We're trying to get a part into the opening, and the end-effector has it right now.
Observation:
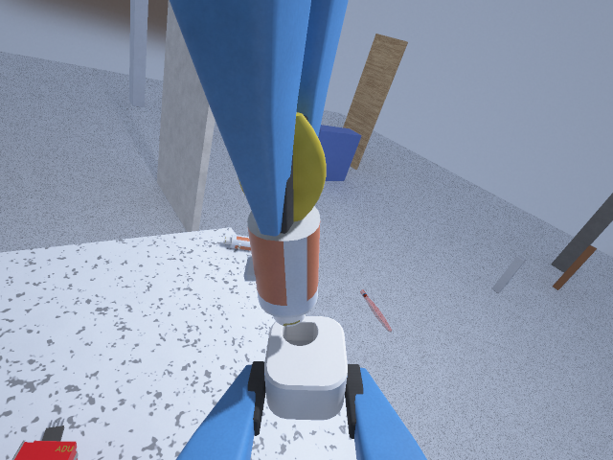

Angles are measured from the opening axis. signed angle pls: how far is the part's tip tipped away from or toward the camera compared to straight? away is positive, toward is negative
+7°
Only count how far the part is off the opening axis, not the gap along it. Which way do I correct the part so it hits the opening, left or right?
right
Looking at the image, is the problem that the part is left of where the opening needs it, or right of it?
It's left of it.
